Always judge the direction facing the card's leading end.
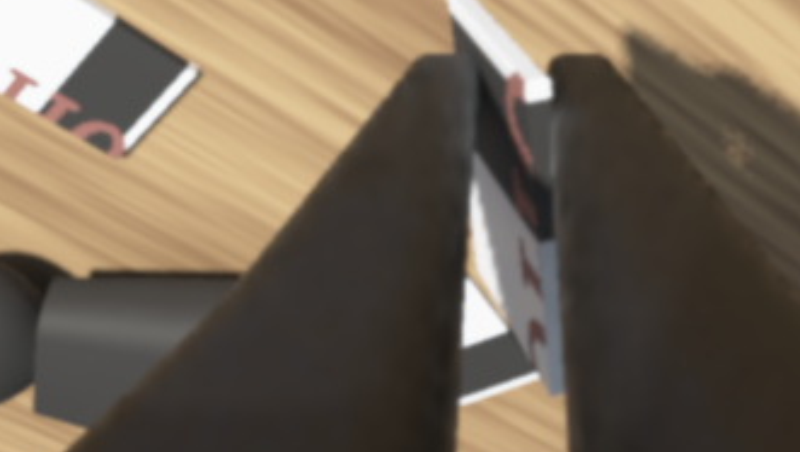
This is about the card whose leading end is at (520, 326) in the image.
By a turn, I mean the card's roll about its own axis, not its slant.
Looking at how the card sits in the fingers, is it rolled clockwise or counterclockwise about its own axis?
Clockwise
